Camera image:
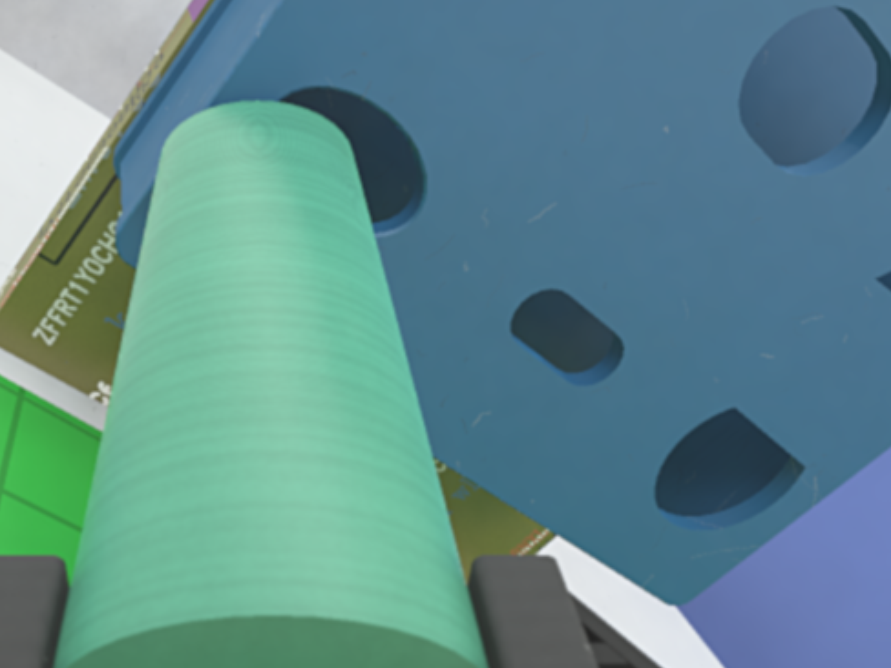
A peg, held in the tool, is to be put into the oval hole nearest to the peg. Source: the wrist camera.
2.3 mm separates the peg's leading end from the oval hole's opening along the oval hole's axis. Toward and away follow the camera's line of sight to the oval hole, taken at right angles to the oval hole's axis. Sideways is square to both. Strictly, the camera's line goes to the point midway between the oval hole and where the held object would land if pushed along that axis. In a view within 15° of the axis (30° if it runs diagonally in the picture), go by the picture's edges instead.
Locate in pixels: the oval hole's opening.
(347,165)
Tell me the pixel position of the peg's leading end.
(256,162)
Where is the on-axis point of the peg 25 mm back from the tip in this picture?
(258,219)
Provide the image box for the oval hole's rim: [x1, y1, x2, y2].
[265, 88, 424, 234]
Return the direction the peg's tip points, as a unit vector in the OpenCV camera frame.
[0.00, -0.61, 0.79]
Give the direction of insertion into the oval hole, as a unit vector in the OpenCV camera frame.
[-0.12, -0.57, 0.81]
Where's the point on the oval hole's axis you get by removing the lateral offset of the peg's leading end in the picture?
(350,169)
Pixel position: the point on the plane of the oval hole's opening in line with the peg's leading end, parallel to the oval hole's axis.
(255,158)
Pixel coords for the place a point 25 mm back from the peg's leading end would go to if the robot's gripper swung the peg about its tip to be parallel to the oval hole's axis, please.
(277,213)
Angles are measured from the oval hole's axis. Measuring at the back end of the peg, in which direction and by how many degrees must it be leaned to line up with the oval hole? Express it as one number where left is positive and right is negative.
-7.3°
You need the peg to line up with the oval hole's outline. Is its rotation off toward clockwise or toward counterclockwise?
It's off toward counterclockwise.
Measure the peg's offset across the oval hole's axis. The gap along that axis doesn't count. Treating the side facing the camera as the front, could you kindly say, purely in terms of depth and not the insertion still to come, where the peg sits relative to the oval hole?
In front of it
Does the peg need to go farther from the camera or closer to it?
Farther from the camera, by 10.3 mm.
